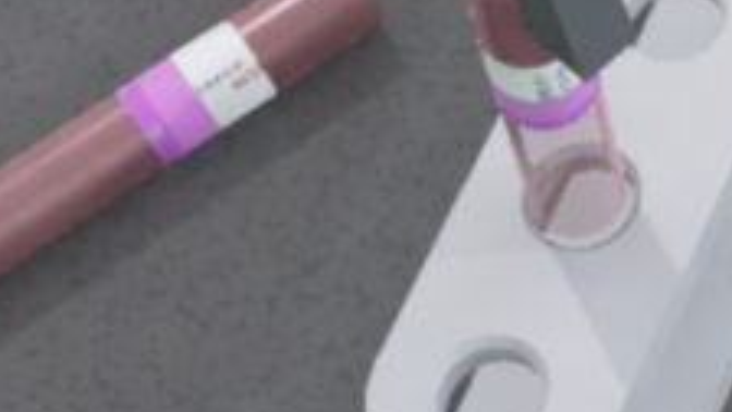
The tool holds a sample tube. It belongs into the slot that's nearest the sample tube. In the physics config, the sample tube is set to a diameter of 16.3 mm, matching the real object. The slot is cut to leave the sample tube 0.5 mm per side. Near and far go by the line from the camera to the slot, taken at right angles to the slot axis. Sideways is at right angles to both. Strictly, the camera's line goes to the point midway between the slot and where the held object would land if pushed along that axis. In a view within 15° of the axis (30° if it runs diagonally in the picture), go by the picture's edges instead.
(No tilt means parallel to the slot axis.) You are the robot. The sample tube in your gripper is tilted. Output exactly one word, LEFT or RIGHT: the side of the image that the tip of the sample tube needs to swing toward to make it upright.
RIGHT
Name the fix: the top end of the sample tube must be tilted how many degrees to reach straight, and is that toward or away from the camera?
6 degrees away from the camera
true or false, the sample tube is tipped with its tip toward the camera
false
